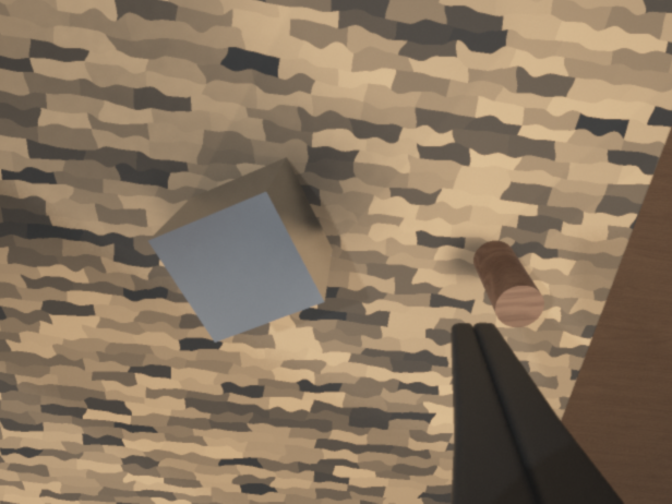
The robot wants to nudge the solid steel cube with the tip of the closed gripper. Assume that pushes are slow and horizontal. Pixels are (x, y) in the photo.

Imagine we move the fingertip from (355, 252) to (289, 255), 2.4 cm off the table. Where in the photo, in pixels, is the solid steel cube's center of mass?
(252, 245)

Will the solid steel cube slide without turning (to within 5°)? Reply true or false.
false
